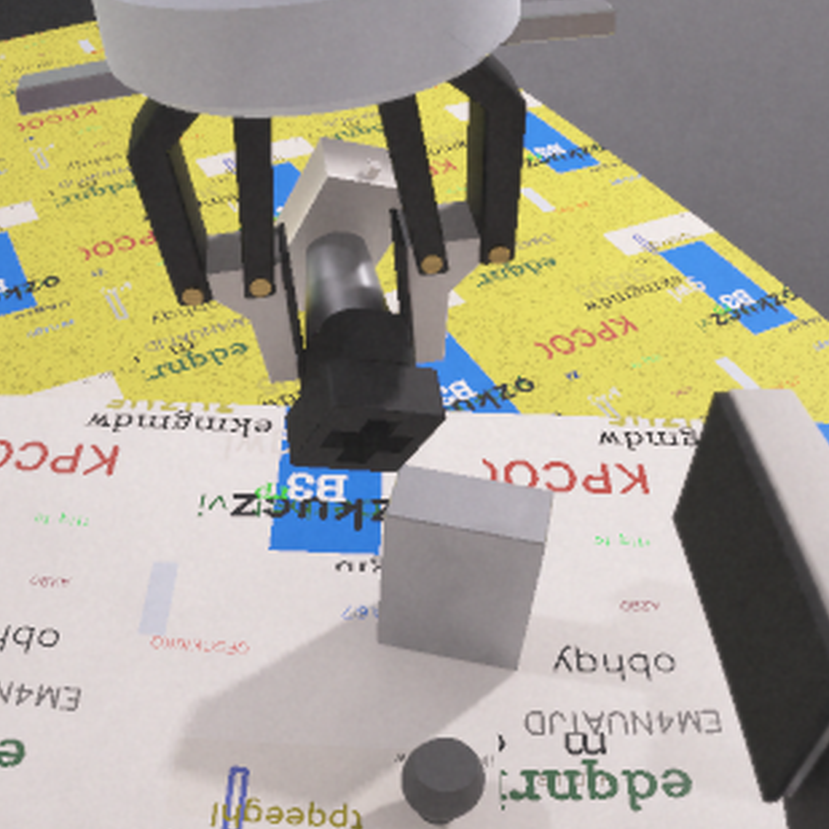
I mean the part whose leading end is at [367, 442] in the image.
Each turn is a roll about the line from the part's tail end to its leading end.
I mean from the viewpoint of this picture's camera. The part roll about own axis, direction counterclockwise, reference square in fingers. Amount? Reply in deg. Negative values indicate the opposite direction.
-26
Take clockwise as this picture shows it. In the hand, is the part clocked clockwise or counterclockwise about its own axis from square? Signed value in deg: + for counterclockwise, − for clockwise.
-26
